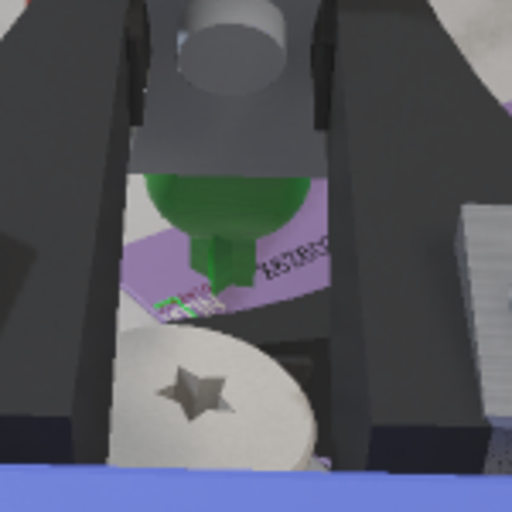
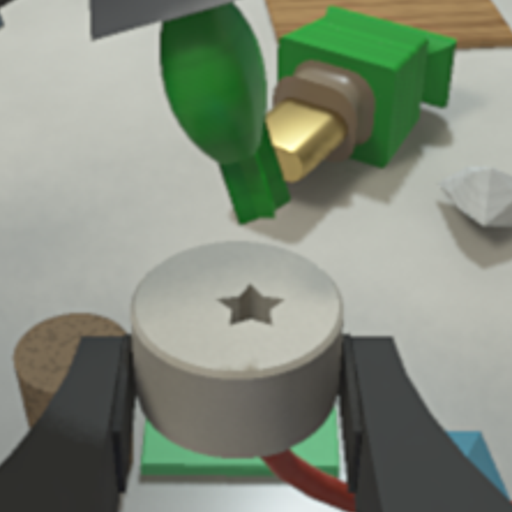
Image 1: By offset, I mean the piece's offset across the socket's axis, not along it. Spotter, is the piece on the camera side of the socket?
No
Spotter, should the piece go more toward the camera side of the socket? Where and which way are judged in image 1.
Yes
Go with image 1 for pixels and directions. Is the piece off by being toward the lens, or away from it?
Away from the lens, 1.5 mm.
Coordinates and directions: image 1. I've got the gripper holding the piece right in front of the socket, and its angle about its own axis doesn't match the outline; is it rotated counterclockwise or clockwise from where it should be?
It's rotated 9° clockwise from where it should be.
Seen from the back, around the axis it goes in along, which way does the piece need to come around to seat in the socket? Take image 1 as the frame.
Counterclockwise
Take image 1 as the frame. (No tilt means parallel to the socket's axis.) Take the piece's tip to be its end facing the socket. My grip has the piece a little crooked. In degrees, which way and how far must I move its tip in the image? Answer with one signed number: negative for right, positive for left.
6°
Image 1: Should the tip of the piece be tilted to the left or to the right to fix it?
The tip should be tilted to the left.
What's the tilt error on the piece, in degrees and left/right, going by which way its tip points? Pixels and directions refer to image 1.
6° right
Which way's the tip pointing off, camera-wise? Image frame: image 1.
Away from the camera.
